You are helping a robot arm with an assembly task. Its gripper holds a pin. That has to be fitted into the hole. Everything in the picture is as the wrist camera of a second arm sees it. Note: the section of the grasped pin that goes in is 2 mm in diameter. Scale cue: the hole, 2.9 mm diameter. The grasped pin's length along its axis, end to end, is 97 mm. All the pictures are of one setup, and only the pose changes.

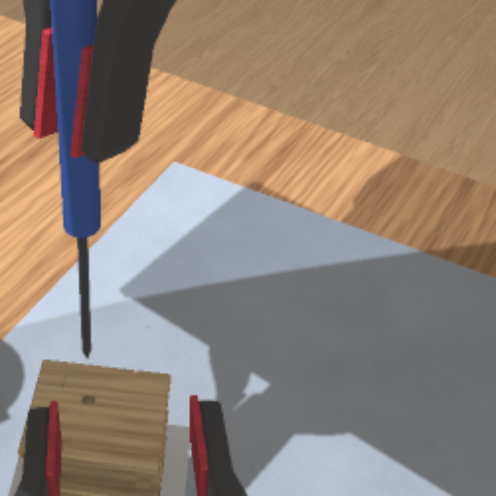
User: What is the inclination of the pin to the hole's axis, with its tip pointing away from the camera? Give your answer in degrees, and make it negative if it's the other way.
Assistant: 0
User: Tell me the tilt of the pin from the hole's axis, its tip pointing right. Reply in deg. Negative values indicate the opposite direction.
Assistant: 0
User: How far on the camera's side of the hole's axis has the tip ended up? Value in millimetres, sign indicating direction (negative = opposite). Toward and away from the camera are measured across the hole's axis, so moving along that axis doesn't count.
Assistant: 0.0
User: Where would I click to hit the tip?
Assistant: (87, 358)
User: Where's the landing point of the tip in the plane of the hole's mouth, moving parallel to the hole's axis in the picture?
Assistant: (88, 399)
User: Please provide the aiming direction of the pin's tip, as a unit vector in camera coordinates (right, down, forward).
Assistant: [0.02, 0.72, 0.69]

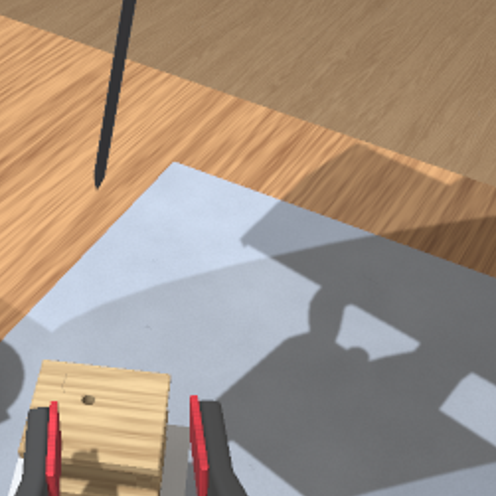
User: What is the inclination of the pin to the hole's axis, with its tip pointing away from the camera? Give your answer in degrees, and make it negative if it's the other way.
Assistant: -3
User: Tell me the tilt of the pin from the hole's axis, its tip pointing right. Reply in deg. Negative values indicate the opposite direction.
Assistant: -9
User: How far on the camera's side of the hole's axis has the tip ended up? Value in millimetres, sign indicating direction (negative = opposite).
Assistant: 0.6
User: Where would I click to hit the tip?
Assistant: (96, 190)
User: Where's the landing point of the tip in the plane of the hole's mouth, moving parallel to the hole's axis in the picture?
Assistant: (101, 401)
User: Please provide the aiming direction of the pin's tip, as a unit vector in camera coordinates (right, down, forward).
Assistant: [-0.14, 0.75, 0.64]

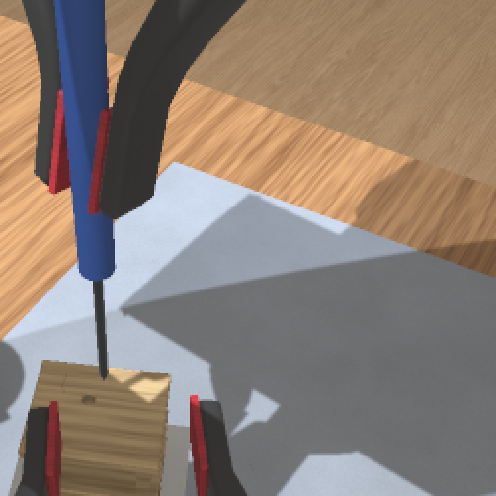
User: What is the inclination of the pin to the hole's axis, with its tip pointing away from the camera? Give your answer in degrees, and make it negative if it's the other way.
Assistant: 5
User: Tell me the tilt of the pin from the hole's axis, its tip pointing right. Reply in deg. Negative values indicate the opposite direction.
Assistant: 2
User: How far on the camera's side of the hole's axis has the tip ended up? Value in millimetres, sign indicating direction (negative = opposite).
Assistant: -0.1
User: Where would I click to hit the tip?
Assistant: (104, 380)
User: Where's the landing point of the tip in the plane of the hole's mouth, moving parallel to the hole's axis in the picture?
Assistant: (104, 398)
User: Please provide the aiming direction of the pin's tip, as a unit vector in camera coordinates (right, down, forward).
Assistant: [0.04, 0.66, 0.75]

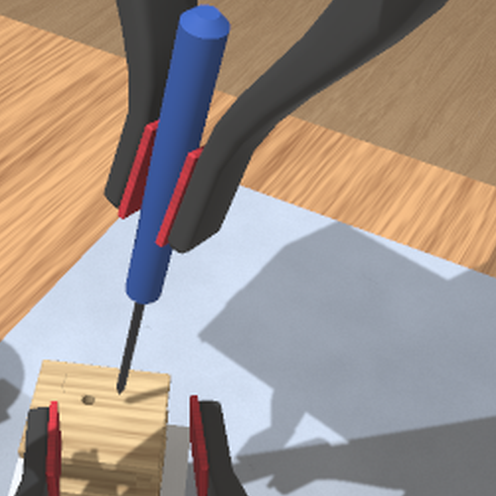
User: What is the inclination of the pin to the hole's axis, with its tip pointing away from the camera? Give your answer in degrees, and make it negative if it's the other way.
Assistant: 7
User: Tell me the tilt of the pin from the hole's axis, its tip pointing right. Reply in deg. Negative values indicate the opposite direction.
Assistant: -7
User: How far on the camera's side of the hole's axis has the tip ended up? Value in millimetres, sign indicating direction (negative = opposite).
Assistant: 2.0
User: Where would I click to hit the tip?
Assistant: (119, 394)
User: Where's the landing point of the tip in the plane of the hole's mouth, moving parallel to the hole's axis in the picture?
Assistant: (119, 405)
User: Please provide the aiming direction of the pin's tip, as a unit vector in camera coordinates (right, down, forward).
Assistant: [-0.10, 0.64, 0.77]

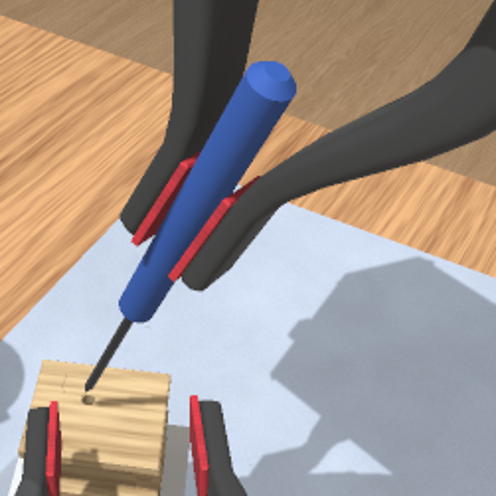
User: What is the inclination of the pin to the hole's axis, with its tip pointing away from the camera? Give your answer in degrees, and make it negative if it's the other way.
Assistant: 14
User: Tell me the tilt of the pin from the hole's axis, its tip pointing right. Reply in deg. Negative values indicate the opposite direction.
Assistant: -15
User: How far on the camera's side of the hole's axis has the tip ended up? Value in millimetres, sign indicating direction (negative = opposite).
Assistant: 2.6
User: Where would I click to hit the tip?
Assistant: (85, 391)
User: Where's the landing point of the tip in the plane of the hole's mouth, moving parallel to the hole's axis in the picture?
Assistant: (86, 408)
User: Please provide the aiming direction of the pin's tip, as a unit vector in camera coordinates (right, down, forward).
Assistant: [-0.26, 0.53, 0.81]

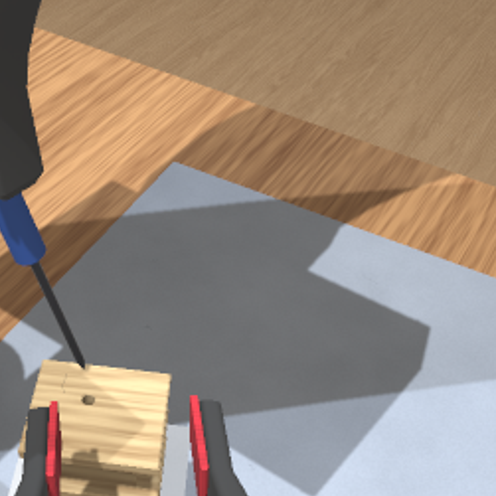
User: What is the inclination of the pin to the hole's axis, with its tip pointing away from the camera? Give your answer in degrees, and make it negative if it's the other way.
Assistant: -1
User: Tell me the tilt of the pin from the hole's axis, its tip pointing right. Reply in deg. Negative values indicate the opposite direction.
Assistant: 15
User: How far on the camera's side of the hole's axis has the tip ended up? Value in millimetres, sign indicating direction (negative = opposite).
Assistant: -7.9
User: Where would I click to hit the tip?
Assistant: (84, 368)
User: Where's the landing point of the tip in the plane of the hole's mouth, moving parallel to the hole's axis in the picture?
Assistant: (84, 371)
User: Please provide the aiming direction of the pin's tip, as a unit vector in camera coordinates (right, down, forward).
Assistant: [0.28, 0.70, 0.66]

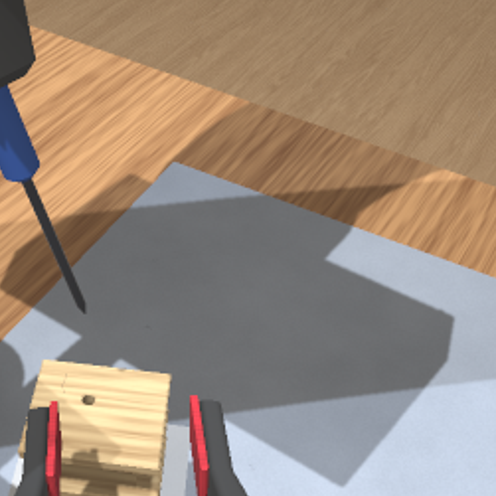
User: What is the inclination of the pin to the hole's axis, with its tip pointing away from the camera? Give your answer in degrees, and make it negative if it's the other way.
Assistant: -2
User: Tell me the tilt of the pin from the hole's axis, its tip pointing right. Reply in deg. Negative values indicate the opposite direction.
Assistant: 16
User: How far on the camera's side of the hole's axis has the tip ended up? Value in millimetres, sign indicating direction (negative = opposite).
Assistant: -1.0
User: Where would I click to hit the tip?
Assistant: (85, 313)
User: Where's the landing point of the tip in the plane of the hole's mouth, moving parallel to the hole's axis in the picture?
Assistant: (88, 395)
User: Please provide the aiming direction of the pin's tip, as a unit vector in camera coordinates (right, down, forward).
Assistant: [0.29, 0.71, 0.64]
